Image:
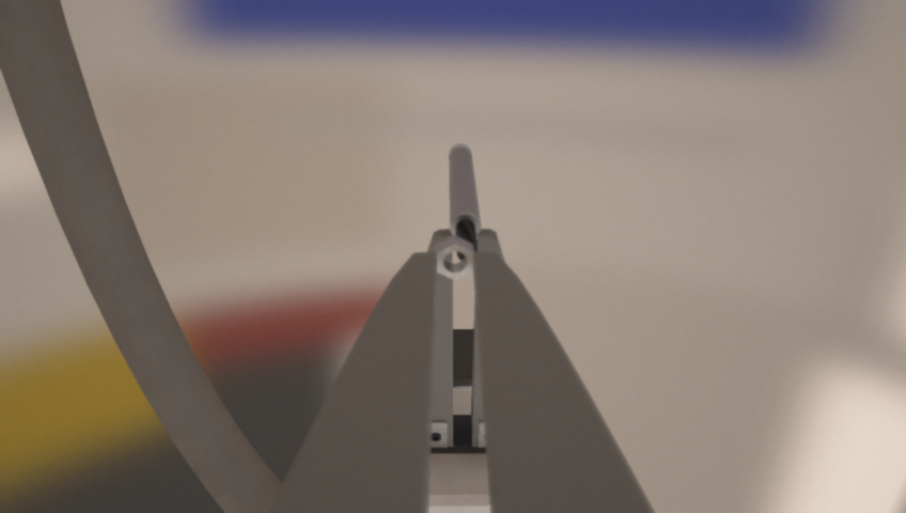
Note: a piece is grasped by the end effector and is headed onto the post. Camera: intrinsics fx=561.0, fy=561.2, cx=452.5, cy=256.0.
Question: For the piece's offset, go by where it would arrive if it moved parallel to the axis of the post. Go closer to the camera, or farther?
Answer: Farther.
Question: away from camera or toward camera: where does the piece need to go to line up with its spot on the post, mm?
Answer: away from camera, 0.9 mm
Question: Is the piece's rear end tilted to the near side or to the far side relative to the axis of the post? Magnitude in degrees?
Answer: 2° to the far side
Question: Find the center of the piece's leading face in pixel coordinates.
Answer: (454,253)
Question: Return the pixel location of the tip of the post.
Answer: (467,253)
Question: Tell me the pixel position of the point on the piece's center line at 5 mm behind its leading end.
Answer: (455,262)
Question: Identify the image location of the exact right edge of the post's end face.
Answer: (478,252)
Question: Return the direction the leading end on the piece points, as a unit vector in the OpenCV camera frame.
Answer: [-0.05, -0.47, 0.88]
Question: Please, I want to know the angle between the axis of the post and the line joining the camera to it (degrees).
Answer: 26
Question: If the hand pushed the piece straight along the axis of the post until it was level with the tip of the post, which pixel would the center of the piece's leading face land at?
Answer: (454,250)
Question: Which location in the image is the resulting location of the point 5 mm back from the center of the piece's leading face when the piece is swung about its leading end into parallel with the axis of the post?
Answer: (454,261)
